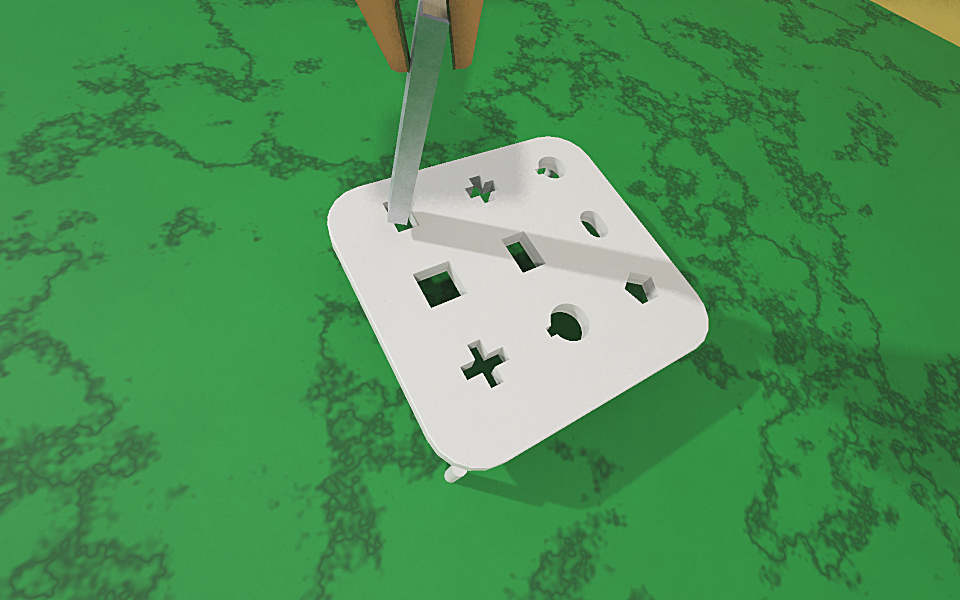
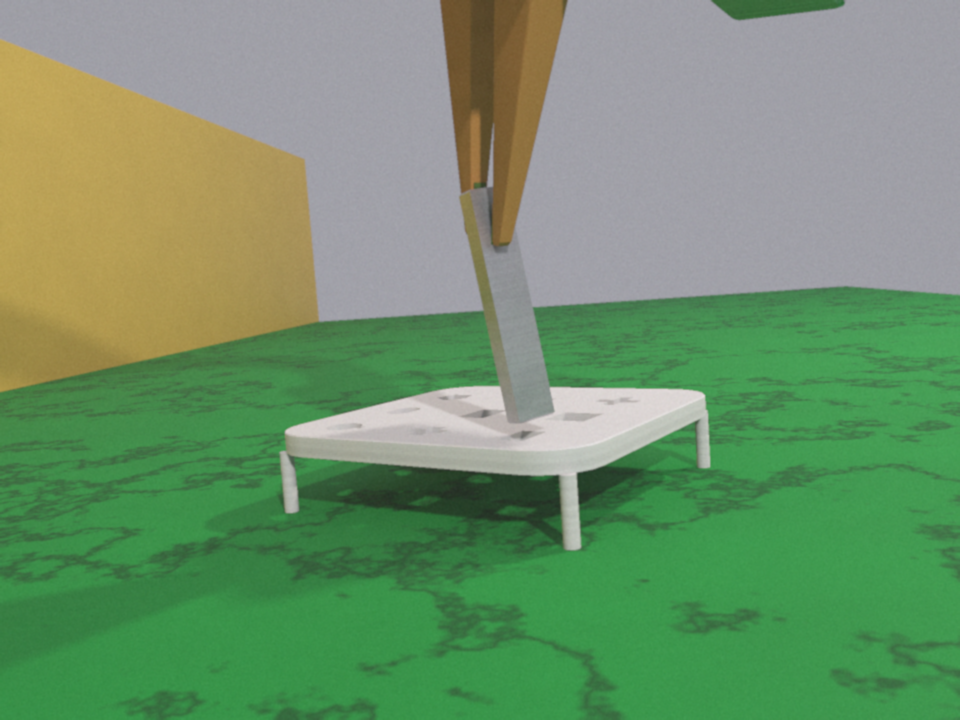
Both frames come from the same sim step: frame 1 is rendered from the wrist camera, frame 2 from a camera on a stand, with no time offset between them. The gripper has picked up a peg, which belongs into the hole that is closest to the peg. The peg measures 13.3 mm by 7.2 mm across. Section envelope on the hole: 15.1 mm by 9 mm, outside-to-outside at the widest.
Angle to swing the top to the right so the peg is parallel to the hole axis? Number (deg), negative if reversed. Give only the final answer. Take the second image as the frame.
8.3
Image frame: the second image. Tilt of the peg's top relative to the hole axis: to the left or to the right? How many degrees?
8.3° left
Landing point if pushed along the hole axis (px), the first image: x=397, y=220
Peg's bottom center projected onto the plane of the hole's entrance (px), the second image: x=532, y=434
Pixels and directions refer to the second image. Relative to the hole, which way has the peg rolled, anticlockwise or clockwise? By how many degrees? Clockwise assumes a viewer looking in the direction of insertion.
26.2° clockwise
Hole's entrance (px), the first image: x=400, y=214
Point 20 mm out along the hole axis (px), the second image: x=518, y=372
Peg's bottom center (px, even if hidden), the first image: x=397, y=211
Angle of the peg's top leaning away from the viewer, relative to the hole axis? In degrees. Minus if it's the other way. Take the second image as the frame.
1.8
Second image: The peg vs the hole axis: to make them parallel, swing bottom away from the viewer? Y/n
Yes
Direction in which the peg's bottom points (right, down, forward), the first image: [-0.28, 0.53, 0.80]
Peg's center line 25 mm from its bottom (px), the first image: x=406, y=159
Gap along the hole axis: 5 mm
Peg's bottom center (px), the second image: x=531, y=418
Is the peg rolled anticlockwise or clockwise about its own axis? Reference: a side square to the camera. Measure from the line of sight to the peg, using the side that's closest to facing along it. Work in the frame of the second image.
Anticlockwise
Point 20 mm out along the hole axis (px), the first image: x=402, y=178
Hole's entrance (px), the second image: x=522, y=435
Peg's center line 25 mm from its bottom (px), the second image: x=514, y=340
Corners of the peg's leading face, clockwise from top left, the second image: x=510, y=423, x=542, y=414, x=552, y=414, x=520, y=423
